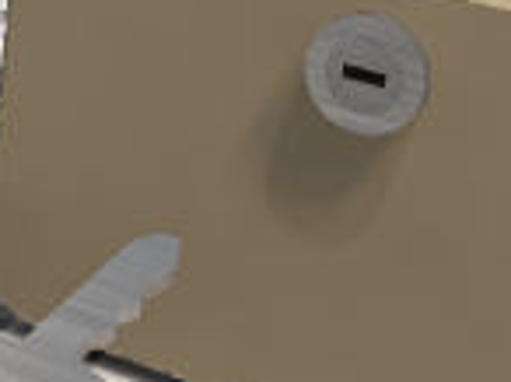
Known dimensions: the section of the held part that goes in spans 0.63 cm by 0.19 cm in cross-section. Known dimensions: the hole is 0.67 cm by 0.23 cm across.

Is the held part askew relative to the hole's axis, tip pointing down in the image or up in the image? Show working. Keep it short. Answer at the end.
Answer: Tip at (172, 244)
30 mm back along its center line: (36, 372)
If it were straight, that would be at (41, 357)
The difference has a component of 16.4 px down in the image
At about 9.79 px/mm, that's 16.4 / 9.79 = 1.7 mm
Its rear end leans asin(1.7 / 30) = 3° that way, so its tip points up in the image
Answer: up

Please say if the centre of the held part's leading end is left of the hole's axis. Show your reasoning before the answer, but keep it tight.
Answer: Tip at (172, 244), hole at (364, 75)
Gap along the axis ≈ 73.9 mm
Pushed straight in, it lands at (373, 68)
Its miss has a component of 9.3 px right
Scale that way ≈ 6.67 px/mm
Offset = 9.3 / 6.67 = 1.4 mm
Answer: no
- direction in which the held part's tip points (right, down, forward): [0.51, -0.25, 0.82]
